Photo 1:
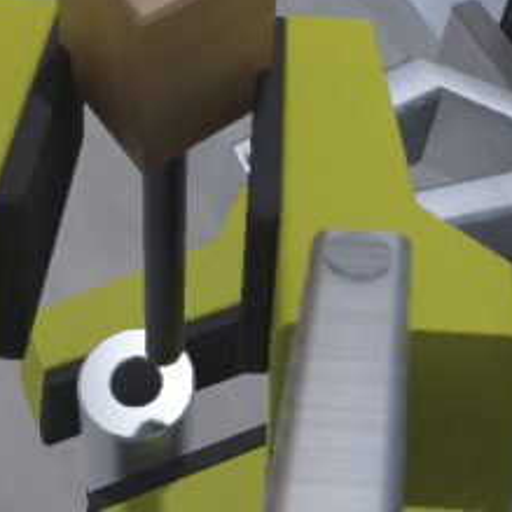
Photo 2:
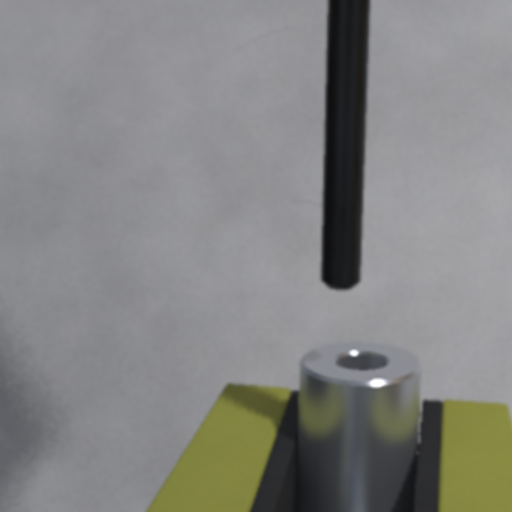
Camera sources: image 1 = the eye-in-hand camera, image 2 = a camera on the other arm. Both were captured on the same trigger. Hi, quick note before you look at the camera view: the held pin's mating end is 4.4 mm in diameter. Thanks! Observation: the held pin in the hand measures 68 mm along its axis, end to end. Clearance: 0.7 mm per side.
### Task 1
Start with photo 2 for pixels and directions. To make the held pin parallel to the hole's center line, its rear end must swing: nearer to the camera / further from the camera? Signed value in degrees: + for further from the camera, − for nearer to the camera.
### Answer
0
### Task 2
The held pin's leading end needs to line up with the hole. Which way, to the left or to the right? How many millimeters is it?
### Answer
2.6 mm right
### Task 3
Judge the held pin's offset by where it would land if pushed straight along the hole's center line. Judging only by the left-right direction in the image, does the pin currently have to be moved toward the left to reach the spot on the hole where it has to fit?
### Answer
No
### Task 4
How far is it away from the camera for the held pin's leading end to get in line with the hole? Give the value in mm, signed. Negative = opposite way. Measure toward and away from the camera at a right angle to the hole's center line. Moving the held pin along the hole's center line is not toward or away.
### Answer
+2.4
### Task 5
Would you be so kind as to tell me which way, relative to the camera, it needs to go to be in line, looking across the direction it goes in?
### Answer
Away from the camera
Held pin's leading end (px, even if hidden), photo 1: (164, 351)
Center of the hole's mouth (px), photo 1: (136, 381)
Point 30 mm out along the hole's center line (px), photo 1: (132, 244)
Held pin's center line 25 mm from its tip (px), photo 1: (164, 231)
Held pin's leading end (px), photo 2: (340, 286)
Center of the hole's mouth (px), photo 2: (361, 360)
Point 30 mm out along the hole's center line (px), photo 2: (370, 94)
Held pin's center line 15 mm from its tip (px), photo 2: (344, 149)
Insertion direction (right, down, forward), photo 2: [-0.05, 0.97, 0.24]
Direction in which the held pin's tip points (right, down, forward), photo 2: [-0.05, 0.97, 0.24]
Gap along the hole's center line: 9.3 mm
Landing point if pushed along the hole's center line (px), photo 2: (338, 367)
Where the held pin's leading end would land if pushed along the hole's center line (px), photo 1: (164, 390)
